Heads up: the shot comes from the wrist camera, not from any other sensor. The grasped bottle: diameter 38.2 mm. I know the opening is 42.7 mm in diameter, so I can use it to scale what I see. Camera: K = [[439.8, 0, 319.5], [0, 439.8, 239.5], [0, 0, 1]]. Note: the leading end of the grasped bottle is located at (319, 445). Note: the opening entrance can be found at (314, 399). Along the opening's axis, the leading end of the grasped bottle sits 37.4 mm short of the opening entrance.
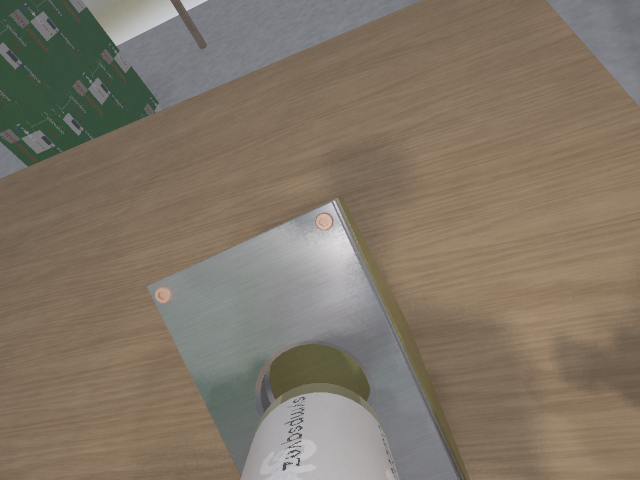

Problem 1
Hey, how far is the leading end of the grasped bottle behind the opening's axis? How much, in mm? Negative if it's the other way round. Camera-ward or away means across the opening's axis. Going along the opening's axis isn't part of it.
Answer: -6
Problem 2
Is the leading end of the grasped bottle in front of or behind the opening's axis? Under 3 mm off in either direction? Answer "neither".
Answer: In front
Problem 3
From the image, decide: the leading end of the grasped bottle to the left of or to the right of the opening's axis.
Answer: Right
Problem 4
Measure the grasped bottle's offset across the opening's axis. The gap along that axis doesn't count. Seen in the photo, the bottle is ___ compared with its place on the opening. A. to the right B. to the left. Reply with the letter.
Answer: A
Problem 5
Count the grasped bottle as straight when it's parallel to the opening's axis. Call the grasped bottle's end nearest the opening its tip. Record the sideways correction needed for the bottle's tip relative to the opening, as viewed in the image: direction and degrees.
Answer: Right, 5°
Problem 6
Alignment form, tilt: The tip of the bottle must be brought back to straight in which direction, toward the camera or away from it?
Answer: The tip must be brought back 7° toward the camera.
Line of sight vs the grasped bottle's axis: 26°
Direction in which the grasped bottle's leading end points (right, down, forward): [0.00, -0.02, 1.00]
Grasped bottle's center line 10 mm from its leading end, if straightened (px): (315, 467)
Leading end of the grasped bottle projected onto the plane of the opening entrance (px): (330, 386)
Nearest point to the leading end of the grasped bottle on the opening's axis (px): (299, 460)
